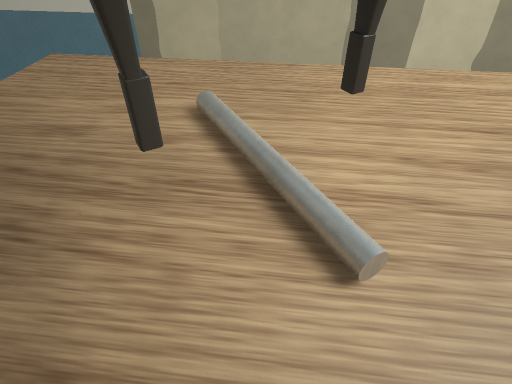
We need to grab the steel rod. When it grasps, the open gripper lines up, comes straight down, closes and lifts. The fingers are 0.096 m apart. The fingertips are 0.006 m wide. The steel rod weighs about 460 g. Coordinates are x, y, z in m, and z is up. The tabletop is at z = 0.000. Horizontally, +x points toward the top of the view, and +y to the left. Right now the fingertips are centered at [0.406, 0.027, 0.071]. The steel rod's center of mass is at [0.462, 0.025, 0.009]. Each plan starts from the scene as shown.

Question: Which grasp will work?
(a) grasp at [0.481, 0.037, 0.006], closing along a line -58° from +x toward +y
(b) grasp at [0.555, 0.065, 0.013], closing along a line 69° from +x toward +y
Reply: (a)
